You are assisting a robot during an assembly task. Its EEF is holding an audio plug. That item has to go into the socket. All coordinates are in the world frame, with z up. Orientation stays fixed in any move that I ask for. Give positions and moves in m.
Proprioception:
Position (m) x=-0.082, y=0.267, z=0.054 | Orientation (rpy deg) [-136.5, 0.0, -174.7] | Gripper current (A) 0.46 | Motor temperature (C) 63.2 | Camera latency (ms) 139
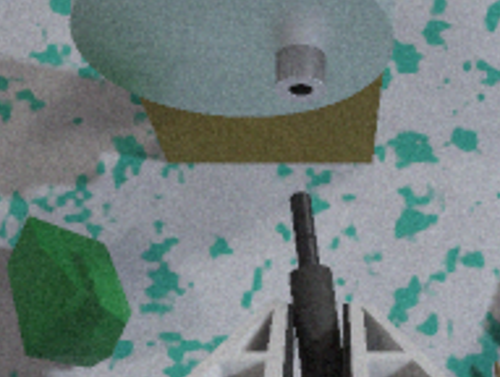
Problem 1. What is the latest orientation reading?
[-136.5, 0.0, -174.7]
